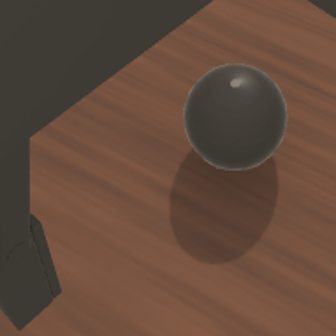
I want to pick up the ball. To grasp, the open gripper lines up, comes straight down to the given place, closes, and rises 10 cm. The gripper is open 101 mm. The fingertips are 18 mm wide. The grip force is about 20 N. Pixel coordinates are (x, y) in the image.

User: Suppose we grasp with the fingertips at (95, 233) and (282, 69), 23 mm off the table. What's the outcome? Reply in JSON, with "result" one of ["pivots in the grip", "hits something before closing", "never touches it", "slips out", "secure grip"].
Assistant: {"result": "secure grip"}
